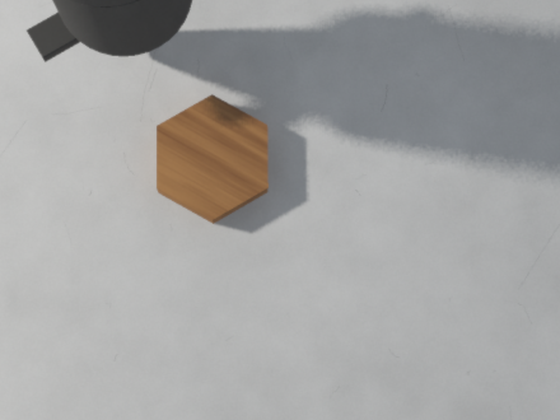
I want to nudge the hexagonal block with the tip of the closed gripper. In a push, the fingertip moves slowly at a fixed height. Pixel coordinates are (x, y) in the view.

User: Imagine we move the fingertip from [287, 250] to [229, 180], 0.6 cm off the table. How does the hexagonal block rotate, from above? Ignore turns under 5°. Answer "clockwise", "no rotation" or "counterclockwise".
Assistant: no rotation
